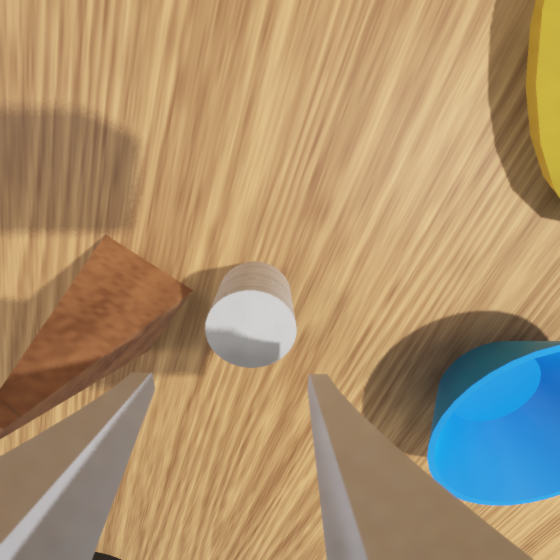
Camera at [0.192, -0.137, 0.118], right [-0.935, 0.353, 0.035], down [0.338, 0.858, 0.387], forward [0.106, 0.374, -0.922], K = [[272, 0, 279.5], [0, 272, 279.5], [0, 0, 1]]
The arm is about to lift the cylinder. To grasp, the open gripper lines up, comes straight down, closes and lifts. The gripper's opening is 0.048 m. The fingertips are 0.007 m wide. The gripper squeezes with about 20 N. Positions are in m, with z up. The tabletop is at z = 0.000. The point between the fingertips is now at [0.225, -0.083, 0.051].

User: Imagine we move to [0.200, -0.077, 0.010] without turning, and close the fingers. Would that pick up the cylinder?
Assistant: No

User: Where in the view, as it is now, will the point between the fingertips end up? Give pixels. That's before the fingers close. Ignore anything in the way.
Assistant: [300, 307]

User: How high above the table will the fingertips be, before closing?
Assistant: 0.010 m

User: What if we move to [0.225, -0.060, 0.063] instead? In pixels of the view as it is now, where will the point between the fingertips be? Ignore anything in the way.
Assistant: [258, 463]

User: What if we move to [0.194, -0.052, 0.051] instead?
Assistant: [352, 419]

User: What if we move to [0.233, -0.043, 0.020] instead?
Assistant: [262, 398]
